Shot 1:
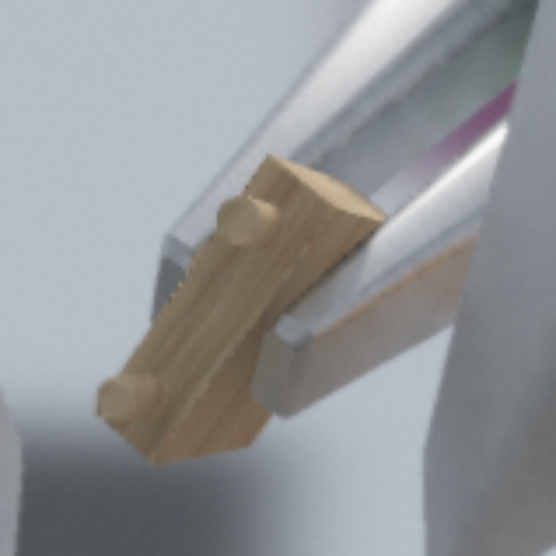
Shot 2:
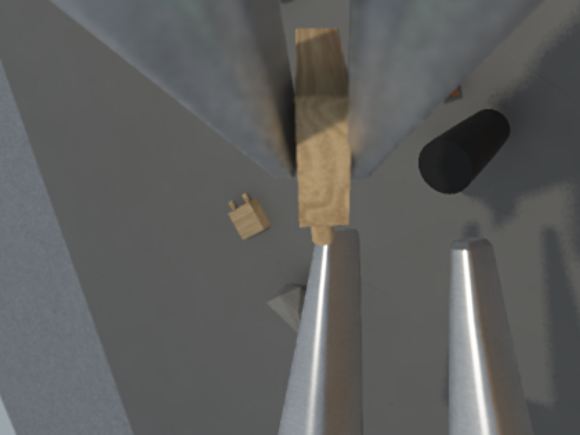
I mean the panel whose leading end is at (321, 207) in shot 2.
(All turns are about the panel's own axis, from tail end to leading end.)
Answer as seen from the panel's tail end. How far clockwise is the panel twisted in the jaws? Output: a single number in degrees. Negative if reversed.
-4
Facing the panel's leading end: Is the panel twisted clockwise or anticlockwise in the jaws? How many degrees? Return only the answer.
Clockwise, 4 degrees
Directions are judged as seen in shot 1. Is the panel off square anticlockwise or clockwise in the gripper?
Clockwise
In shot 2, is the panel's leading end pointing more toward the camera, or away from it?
Away
